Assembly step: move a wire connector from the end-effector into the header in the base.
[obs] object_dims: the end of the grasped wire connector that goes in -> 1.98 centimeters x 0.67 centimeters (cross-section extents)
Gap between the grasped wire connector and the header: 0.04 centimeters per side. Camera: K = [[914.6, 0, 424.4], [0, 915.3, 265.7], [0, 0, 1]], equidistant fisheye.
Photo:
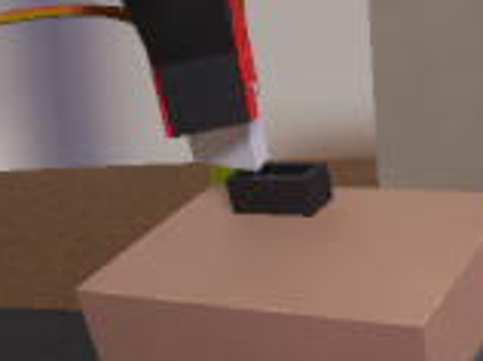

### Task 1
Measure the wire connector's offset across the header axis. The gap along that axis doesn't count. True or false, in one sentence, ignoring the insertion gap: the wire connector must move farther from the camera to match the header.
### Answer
False, it must not move farther from the camera.
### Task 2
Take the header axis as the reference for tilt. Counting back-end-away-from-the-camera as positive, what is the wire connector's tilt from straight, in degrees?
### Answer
-15 degrees
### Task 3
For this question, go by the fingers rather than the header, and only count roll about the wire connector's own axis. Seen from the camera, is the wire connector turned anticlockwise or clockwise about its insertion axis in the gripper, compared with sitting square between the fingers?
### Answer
Clockwise
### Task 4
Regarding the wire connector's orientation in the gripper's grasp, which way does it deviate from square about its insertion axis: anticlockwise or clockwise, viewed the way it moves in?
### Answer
Clockwise
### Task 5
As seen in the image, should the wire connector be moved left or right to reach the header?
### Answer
Right
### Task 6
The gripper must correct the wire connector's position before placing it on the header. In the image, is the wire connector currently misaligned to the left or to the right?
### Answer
To the left
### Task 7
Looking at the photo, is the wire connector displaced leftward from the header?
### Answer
Yes
